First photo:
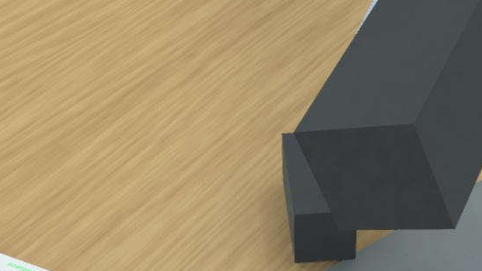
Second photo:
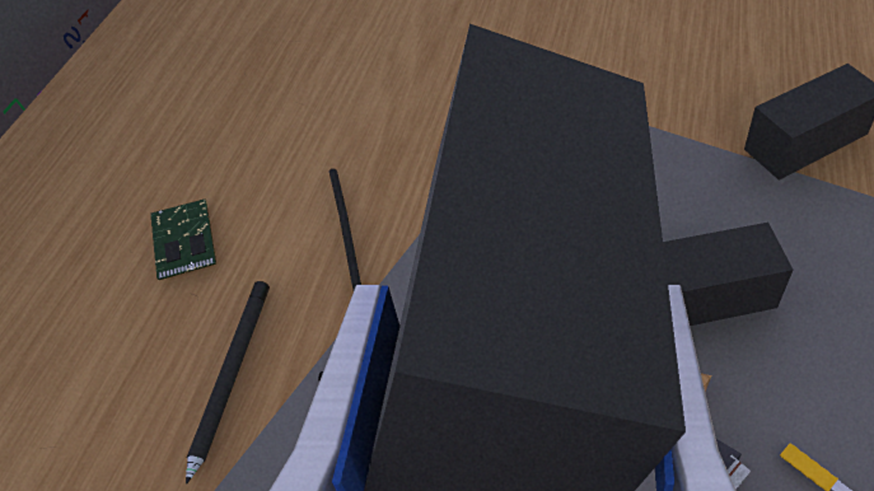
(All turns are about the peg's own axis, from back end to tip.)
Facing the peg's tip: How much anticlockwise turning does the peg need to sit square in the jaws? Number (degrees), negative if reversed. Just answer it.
-20
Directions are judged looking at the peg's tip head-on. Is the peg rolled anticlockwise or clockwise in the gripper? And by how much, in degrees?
Anticlockwise, 20°
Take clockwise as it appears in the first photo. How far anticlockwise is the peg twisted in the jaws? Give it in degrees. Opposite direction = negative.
20
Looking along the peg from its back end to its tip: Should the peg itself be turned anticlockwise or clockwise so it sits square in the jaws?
Anticlockwise
